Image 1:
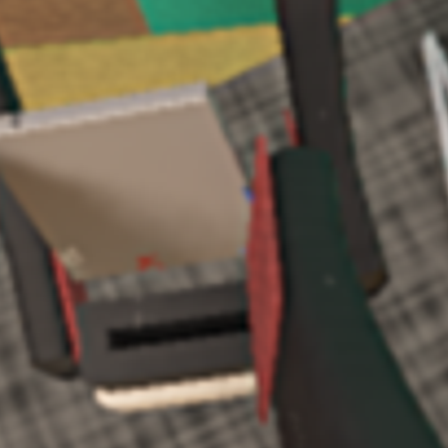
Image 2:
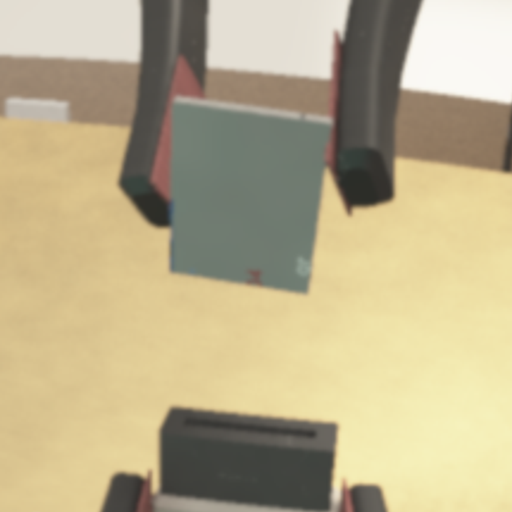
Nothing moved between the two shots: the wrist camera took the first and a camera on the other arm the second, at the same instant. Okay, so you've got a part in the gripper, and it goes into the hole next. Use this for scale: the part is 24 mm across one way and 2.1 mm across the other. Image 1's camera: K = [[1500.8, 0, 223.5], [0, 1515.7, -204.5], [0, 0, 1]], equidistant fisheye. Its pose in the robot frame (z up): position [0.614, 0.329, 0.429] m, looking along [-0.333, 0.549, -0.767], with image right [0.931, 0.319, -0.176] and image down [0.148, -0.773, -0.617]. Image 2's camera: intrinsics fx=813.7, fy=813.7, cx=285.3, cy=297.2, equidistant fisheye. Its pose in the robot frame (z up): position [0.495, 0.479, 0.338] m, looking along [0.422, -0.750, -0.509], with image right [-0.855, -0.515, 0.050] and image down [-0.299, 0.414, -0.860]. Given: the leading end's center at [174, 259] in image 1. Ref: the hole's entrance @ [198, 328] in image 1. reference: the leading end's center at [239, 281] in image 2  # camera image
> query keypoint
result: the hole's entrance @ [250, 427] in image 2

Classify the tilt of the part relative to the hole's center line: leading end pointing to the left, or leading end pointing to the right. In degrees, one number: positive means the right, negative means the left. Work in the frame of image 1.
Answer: 6

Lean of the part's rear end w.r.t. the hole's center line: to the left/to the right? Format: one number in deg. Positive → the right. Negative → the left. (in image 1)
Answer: -6

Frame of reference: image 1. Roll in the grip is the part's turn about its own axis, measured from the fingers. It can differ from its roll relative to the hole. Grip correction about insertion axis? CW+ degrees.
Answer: +3°

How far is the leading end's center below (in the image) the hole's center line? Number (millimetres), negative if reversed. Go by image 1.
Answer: -3.9

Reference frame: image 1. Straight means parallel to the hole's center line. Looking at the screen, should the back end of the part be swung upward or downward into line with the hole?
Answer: downward
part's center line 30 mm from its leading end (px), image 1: [94, 120]
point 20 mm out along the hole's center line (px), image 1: [172, 306]
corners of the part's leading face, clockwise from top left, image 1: [75, 265], [276, 234], [277, 250], [75, 281]
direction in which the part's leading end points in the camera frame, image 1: [0.24, 0.69, 0.68]
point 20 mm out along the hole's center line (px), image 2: [254, 329]
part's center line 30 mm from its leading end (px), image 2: [251, 120]
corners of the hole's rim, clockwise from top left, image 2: [186, 417], [316, 430], [315, 438], [183, 424]
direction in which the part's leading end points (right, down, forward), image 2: [-0.09, 0.79, 0.61]
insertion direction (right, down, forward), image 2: [-0.06, 0.94, 0.33]
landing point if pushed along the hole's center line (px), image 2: [233, 435]
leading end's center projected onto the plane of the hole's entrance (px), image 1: [213, 298]

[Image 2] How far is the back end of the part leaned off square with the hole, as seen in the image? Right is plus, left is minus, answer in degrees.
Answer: 2°

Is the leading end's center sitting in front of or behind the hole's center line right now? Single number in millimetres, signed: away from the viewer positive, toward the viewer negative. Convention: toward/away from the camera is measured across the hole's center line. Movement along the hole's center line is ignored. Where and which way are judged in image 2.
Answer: -3.3
